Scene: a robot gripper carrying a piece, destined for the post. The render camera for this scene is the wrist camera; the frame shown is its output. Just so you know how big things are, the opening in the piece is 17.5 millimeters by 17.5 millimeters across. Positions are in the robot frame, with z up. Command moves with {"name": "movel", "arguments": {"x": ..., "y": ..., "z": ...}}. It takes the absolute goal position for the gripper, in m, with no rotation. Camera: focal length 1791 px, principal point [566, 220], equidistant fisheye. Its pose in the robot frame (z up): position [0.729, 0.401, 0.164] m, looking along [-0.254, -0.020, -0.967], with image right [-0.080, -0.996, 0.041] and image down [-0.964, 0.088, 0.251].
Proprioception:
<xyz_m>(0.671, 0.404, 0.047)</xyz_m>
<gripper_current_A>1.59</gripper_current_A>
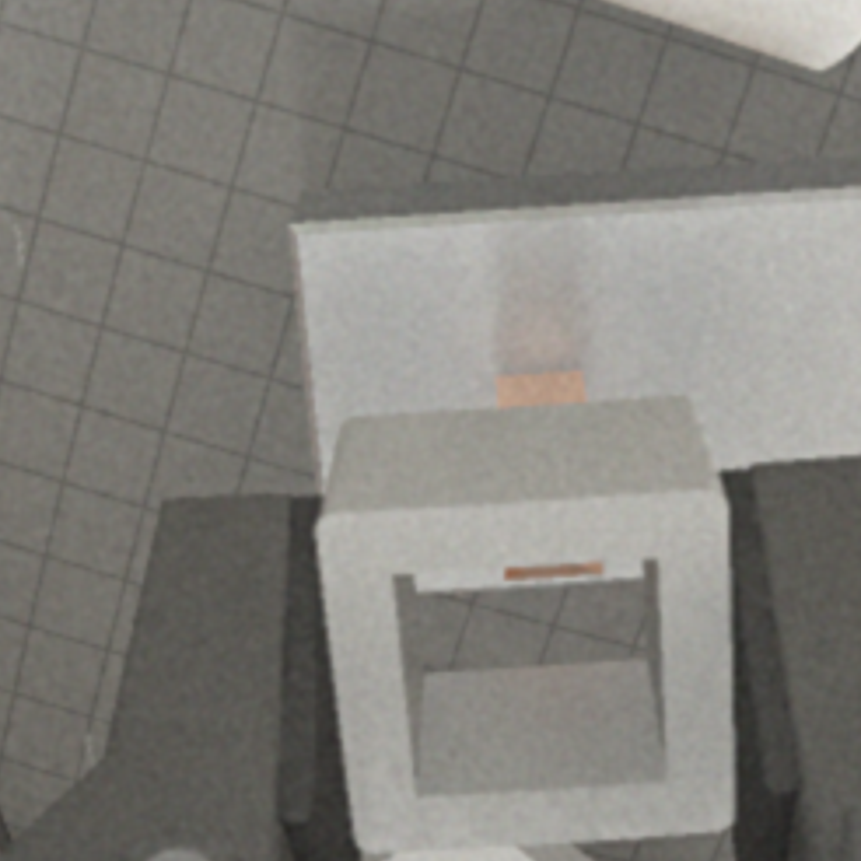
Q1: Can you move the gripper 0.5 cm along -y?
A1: {"name": "movel", "arguments": {"x": 0.671, "y": 0.399, "z": 0.047}}
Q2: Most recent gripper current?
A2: 1.59 A
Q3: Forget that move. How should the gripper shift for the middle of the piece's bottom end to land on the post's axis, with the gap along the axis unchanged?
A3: {"name": "movel", "arguments": {"x": 0.672, "y": 0.402, "z": 0.047}}
